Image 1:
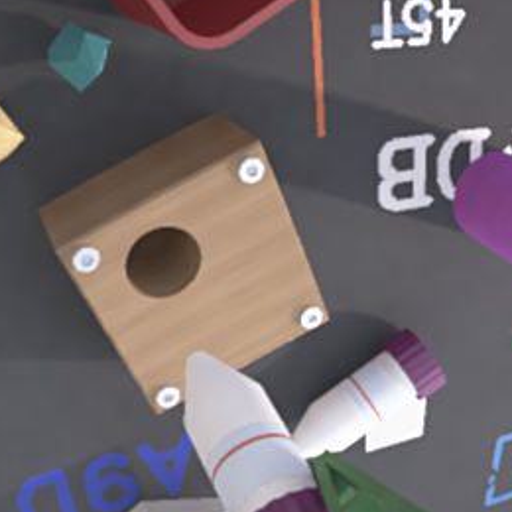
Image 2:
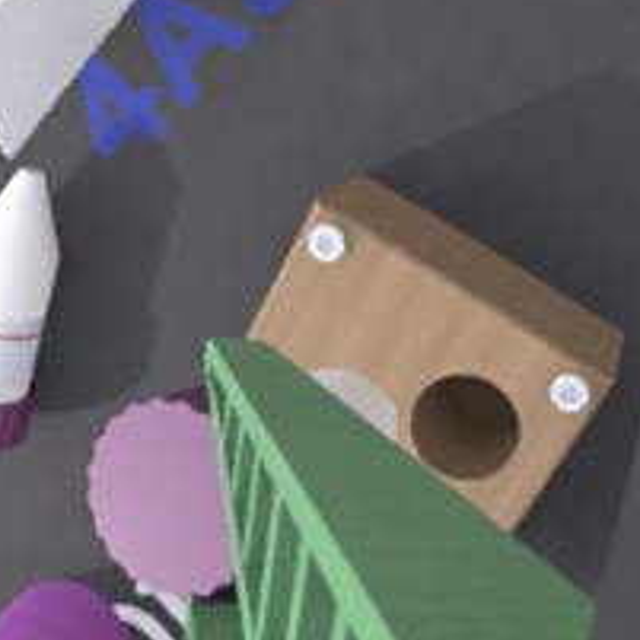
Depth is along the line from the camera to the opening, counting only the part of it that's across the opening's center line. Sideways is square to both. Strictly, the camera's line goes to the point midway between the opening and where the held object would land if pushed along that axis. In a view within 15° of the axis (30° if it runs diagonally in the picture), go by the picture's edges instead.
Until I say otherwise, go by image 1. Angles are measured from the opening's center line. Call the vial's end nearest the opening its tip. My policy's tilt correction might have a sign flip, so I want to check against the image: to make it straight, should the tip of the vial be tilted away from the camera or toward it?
The tip should be tilted away from the camera.
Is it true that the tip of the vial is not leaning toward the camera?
No
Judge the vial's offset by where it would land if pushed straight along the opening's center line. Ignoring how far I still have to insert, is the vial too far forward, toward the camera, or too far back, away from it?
It's too far back.
